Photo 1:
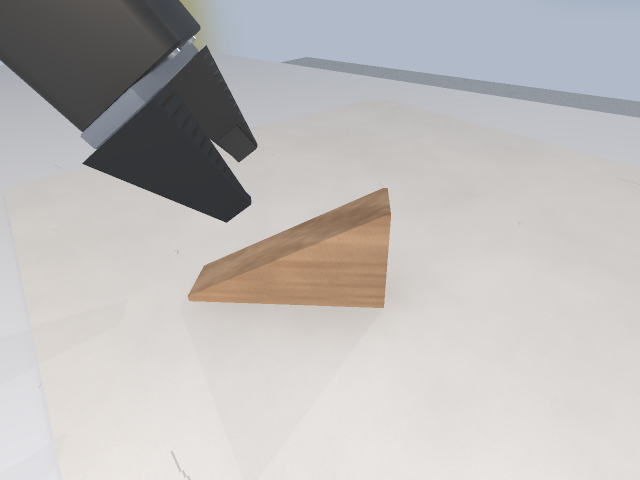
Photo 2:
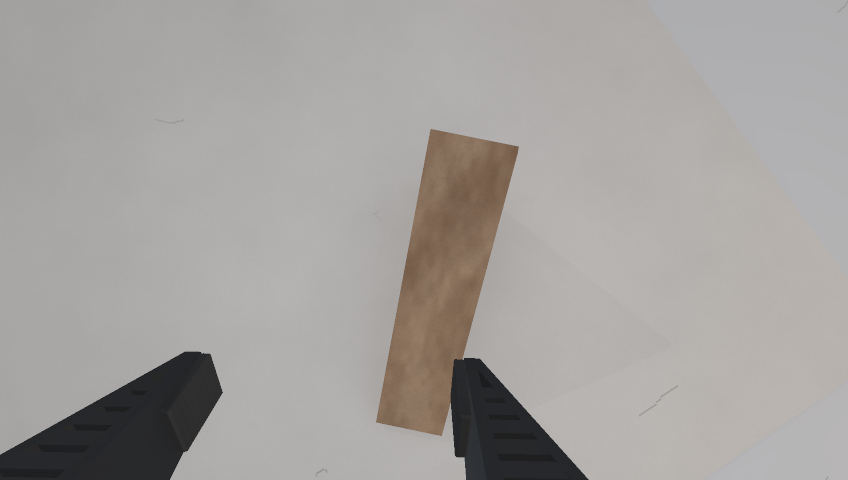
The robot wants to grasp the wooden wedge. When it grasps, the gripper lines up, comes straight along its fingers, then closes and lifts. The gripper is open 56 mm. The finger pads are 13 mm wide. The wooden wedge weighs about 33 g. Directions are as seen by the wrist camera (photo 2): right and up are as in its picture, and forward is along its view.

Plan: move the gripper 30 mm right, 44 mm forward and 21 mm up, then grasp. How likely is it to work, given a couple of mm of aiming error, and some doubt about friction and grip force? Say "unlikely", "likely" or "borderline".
likely
